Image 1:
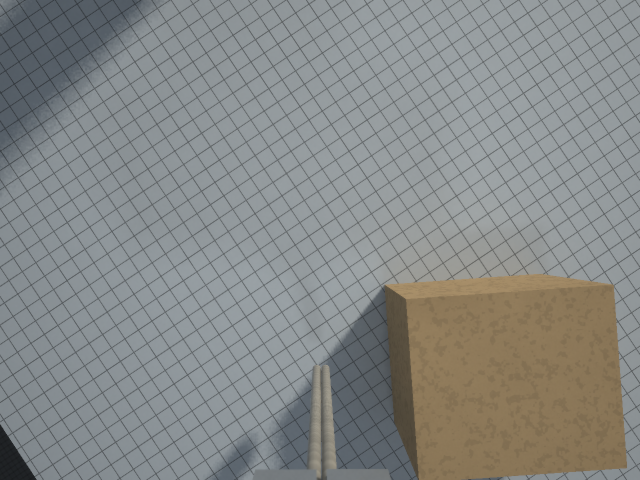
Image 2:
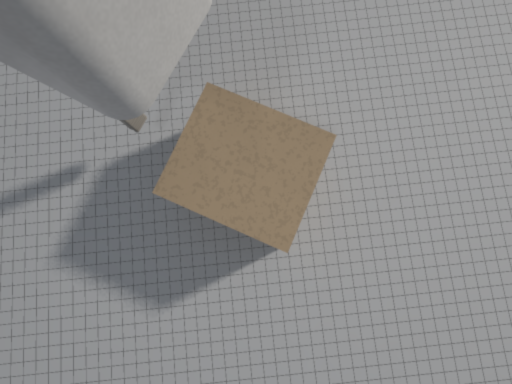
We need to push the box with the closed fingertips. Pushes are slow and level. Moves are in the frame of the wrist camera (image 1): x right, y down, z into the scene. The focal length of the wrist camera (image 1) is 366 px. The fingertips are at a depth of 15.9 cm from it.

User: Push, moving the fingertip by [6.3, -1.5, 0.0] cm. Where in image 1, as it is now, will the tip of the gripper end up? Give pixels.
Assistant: [466, 343]

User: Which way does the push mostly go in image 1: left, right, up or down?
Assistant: right

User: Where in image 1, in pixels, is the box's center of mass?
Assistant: [488, 363]

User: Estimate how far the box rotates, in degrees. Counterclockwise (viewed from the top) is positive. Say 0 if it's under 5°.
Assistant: -12

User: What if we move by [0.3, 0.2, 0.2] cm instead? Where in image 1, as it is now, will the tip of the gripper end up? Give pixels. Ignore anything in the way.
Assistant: [326, 380]

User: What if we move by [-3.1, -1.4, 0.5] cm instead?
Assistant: [252, 342]
